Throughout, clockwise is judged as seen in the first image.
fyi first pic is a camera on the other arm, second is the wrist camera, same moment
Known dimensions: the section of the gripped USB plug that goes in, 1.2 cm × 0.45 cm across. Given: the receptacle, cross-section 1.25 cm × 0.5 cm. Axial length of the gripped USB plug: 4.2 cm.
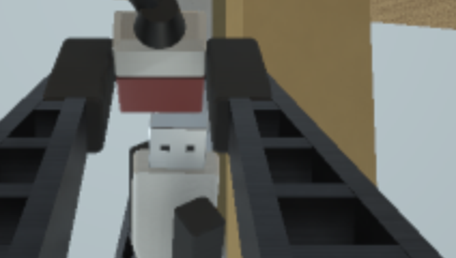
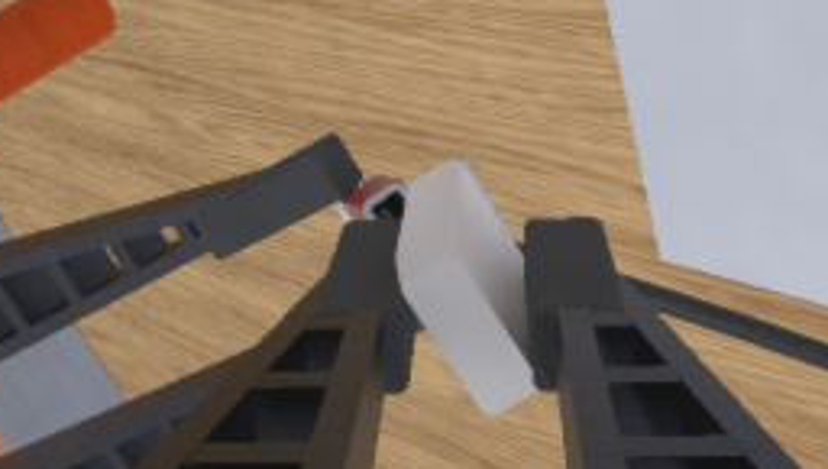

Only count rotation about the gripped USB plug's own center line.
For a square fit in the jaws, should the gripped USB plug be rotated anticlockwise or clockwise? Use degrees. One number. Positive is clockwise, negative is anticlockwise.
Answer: -31
